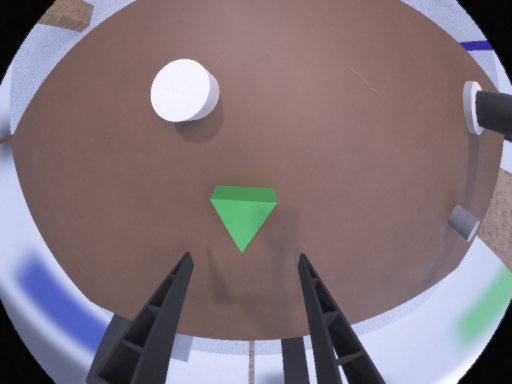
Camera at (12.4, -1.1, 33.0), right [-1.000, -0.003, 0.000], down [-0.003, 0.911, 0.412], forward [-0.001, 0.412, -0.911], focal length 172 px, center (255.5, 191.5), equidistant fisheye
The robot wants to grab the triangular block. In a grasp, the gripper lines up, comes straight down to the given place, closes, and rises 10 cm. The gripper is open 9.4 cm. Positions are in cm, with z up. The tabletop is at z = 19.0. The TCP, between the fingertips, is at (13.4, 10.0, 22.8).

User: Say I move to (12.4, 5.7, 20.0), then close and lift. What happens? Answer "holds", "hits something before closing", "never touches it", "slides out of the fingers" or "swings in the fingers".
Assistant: holds
